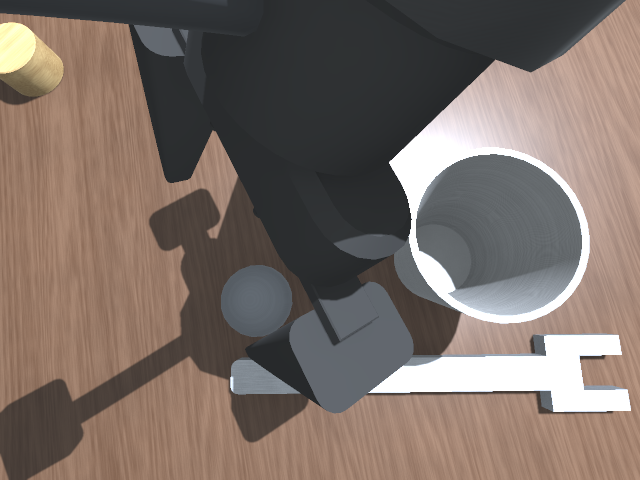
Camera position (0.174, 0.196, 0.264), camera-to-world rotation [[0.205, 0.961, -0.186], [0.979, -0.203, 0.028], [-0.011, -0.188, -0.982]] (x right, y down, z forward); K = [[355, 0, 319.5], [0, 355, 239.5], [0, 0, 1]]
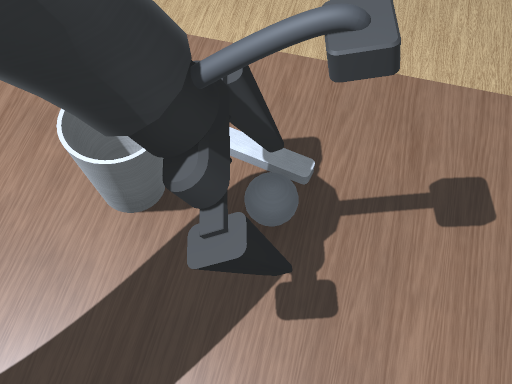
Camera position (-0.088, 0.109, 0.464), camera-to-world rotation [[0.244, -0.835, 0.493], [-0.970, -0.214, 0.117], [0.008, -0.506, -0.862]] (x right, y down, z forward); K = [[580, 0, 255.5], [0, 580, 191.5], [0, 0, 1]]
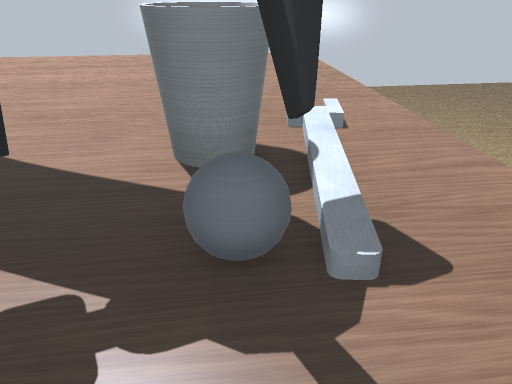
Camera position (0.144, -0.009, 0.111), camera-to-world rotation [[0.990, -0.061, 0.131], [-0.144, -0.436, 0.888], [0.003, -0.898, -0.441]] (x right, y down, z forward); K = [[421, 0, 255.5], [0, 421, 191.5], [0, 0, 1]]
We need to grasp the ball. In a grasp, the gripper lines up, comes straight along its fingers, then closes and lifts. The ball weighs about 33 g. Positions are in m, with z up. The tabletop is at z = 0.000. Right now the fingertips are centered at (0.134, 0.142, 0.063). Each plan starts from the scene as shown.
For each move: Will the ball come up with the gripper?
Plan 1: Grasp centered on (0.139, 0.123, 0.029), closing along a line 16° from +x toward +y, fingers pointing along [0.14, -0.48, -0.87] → No
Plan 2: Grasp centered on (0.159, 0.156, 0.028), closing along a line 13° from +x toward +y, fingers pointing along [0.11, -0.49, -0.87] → Yes
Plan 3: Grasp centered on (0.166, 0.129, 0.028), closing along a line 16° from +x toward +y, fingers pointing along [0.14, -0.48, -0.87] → No
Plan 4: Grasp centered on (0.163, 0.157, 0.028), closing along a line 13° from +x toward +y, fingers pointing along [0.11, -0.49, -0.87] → Yes
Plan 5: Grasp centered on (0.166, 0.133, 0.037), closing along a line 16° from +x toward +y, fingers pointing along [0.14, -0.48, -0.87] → No
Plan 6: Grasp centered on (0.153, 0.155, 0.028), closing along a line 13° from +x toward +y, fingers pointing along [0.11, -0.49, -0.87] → Yes
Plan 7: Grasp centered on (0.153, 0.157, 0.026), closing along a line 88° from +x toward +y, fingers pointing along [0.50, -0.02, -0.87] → Yes
